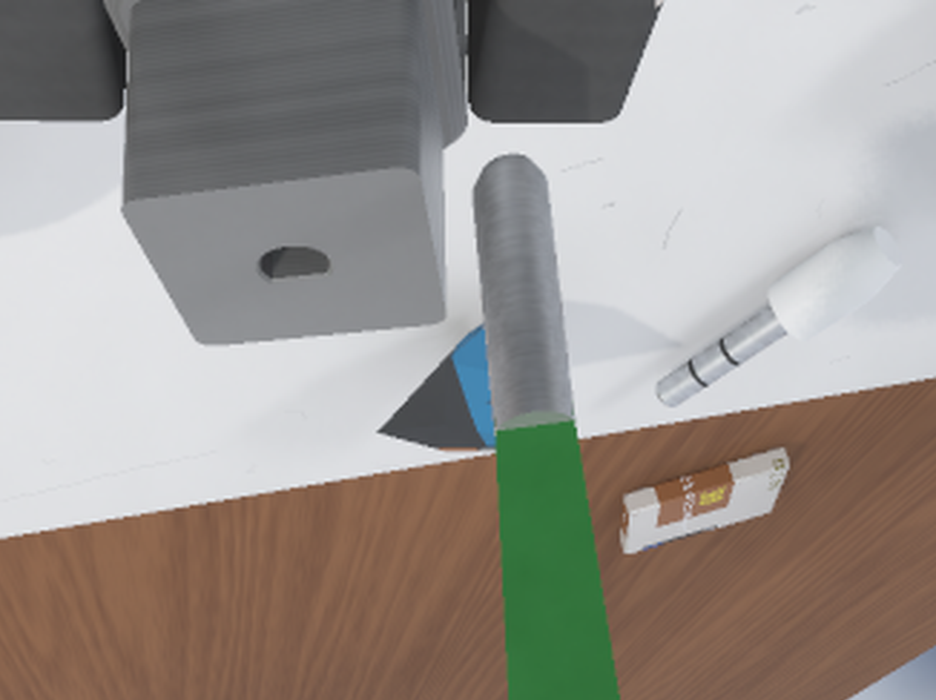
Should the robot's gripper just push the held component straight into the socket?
Not yet. Tilt the held component's tail end 3.1° left and 3.3° farther from the camera, pivoting on its leading end. Shift the held component 10.9 mm left and 8.1 mm farther from the camera. Then slide it straight in.

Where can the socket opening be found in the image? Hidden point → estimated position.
(295, 267)

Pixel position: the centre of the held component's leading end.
(507, 172)

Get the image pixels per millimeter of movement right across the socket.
18.1

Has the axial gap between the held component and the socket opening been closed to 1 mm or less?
Yes

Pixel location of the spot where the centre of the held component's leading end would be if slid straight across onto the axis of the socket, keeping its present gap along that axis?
(294, 272)

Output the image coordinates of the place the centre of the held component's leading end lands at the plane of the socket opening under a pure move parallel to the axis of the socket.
(507, 167)
